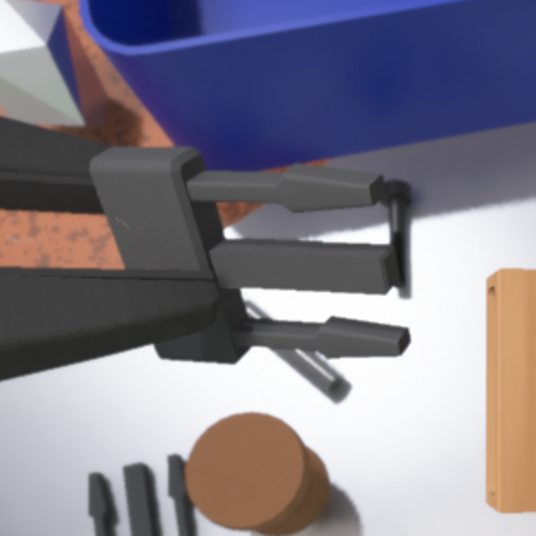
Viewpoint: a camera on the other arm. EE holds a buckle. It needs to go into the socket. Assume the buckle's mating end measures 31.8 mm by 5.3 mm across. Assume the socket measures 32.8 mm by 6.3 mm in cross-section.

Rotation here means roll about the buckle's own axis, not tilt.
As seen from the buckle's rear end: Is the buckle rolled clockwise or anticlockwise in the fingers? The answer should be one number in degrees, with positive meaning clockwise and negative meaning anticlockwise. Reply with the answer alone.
-30

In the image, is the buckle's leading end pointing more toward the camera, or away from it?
Toward

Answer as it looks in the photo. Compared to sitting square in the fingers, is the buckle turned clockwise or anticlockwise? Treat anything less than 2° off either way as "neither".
Clockwise
